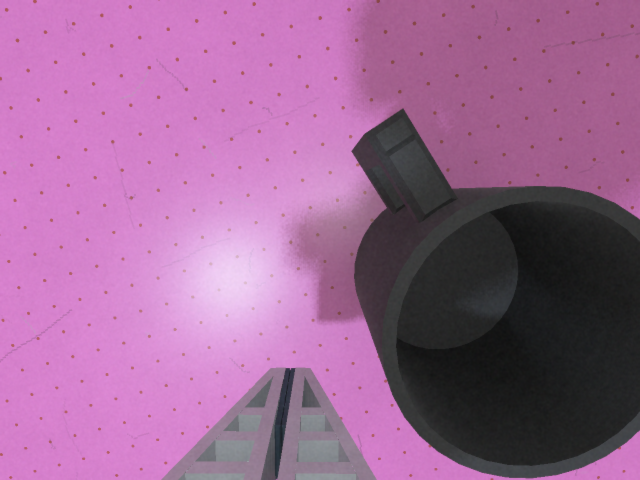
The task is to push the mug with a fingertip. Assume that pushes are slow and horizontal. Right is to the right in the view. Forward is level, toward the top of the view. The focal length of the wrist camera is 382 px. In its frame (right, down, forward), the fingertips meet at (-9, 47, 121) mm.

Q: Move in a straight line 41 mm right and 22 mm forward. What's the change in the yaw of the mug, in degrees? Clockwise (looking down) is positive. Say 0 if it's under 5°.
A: 0

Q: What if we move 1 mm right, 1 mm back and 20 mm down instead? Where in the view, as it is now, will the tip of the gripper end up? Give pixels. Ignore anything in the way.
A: (297, 362)

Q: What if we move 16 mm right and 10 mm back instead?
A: (340, 417)

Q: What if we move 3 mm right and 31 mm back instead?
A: (301, 479)

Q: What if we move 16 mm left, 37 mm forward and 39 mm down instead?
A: (256, 253)
